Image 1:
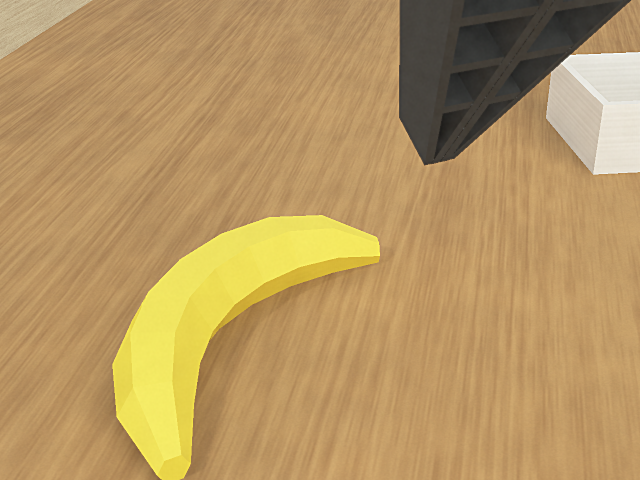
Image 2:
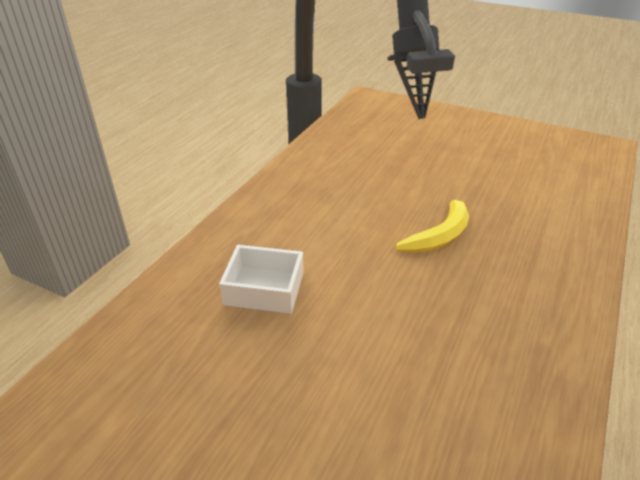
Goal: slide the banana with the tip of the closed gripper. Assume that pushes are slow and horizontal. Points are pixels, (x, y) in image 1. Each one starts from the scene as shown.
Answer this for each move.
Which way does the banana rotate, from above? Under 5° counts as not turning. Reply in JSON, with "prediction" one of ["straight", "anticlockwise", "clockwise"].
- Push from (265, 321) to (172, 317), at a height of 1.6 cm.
{"prediction": "clockwise"}
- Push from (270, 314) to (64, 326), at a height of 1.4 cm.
{"prediction": "clockwise"}
